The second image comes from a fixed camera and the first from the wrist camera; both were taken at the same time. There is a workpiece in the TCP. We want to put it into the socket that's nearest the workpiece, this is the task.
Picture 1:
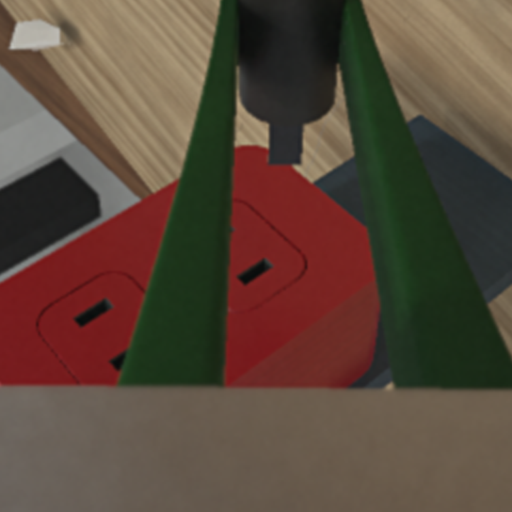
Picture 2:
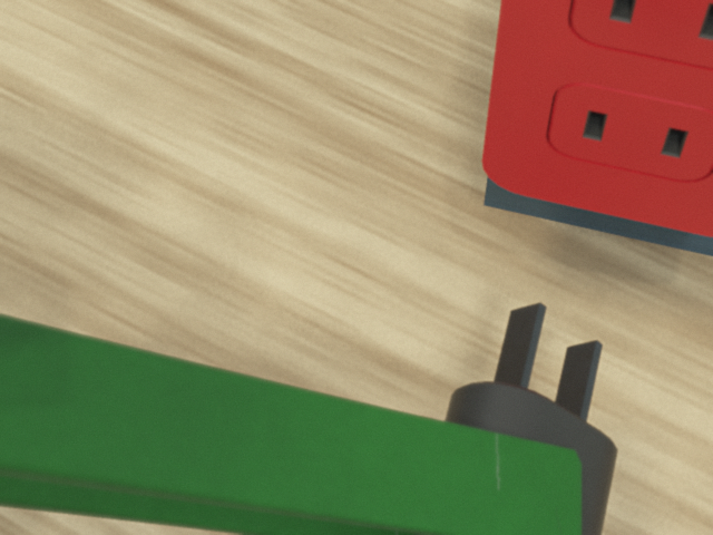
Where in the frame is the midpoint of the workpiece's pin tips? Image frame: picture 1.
x=284, y=140
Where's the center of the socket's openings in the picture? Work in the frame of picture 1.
x=235, y=252
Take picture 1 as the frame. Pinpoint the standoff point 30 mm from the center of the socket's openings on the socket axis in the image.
x=235, y=151
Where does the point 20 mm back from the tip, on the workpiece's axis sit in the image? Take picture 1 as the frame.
x=287, y=60
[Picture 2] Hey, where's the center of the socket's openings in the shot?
x=634, y=134
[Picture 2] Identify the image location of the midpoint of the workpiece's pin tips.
x=557, y=325
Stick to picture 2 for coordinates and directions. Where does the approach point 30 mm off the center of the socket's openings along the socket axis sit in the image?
x=599, y=299
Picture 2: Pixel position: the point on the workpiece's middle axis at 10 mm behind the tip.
x=544, y=383
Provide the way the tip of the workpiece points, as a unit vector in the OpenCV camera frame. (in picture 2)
[0.26, -0.86, 0.44]
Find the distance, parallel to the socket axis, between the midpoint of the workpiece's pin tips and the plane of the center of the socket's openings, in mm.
31.8 mm
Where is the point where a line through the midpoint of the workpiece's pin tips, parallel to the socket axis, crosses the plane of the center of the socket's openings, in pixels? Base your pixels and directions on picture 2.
x=595, y=154
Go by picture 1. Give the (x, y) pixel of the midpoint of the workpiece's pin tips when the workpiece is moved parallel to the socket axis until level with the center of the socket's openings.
x=280, y=248
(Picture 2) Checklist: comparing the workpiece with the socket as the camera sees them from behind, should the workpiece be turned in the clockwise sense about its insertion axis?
No
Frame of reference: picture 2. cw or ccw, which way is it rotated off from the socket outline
cw
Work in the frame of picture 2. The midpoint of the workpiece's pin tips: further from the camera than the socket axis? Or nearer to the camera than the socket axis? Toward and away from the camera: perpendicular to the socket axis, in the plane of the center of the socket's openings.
further
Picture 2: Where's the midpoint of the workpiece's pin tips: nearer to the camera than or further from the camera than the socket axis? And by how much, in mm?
8.0 mm further
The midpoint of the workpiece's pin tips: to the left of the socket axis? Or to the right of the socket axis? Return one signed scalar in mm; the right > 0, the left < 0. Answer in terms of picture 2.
-5.3
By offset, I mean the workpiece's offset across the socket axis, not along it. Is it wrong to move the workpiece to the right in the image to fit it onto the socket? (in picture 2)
No
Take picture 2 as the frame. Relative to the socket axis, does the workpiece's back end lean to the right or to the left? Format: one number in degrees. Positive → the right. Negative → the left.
0
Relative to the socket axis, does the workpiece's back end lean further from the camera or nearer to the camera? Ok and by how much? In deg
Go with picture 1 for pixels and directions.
0°
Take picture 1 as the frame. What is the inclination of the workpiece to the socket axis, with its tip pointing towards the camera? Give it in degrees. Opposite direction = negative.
0
